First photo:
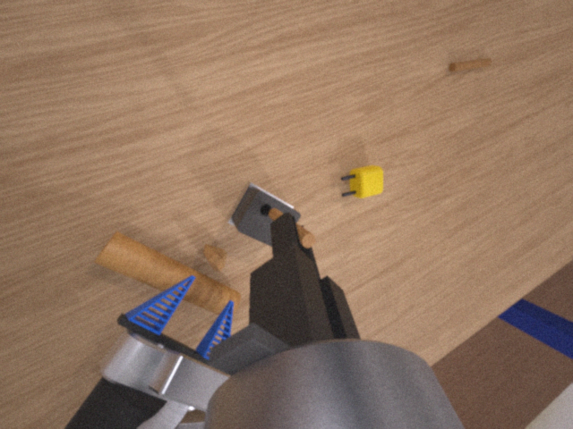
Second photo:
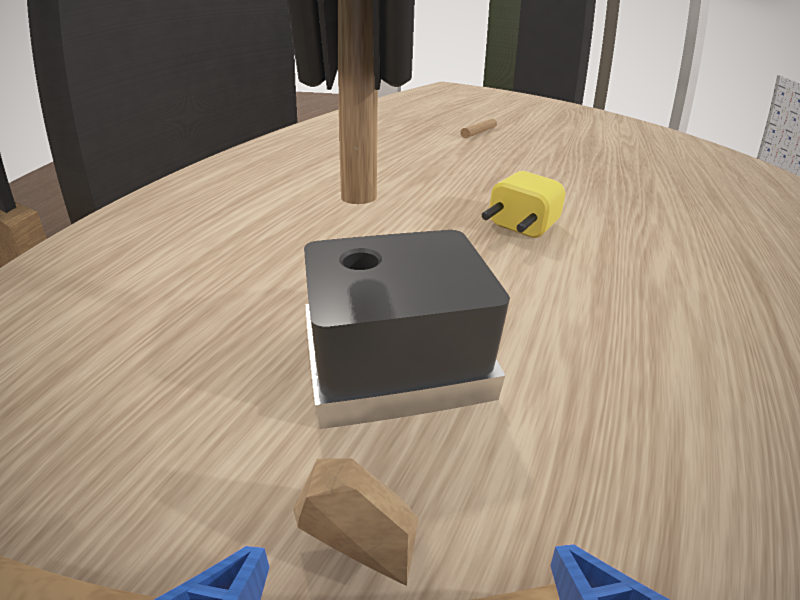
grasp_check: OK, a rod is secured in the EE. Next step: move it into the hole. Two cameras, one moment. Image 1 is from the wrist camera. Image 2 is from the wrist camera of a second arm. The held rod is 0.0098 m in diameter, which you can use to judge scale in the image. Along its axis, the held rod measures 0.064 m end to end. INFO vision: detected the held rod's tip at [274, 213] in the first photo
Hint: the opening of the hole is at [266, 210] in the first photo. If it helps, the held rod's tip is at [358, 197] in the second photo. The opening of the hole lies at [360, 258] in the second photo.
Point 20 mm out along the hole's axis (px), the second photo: [359, 194]
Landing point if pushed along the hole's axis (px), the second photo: [360, 255]
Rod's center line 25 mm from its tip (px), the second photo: [358, 106]
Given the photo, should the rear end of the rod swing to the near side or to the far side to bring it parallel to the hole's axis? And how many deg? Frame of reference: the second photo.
0°
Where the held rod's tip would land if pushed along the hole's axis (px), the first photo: [267, 208]
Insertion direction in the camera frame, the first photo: [-0.38, -0.27, 0.88]
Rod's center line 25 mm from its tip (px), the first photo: [285, 222]
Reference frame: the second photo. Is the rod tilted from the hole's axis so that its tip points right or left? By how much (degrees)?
0°
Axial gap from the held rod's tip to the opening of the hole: 18.3 mm
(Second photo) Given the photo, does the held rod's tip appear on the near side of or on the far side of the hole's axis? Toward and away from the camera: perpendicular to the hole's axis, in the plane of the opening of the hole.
Far side
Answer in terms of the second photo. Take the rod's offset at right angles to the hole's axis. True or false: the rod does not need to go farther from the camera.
True
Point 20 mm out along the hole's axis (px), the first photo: [273, 216]
